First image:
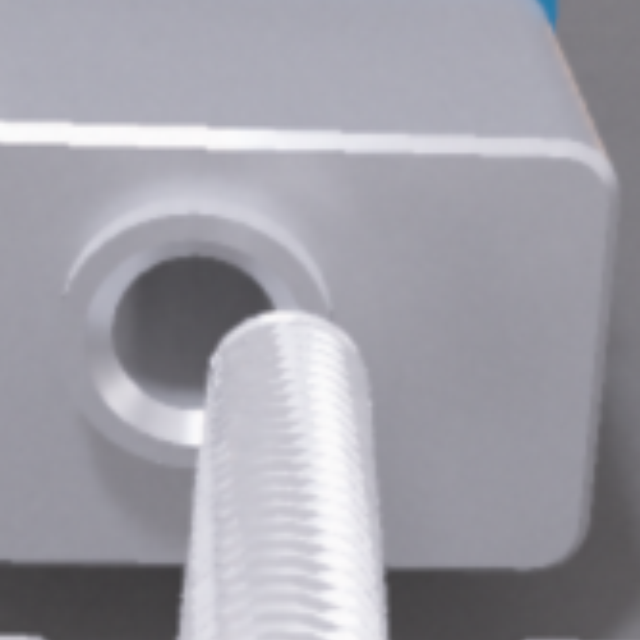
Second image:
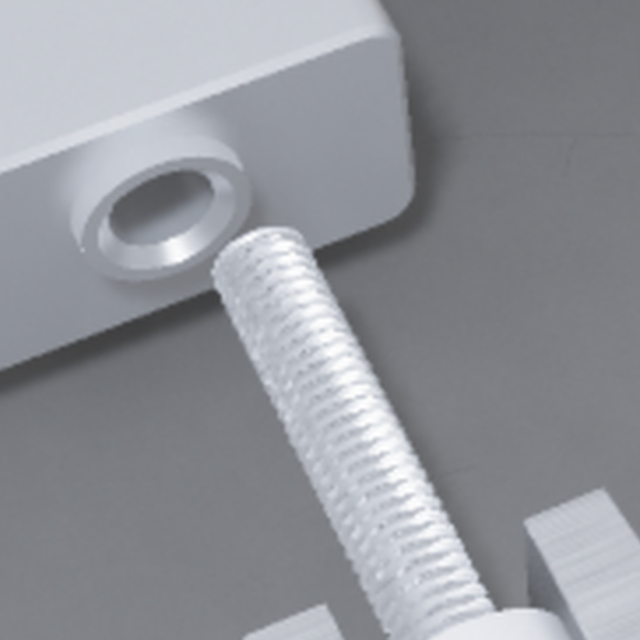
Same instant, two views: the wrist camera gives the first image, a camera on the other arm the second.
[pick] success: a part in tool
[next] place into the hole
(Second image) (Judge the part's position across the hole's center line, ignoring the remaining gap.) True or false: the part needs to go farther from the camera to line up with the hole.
True

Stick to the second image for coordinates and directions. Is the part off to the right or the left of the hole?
It's off to the right.
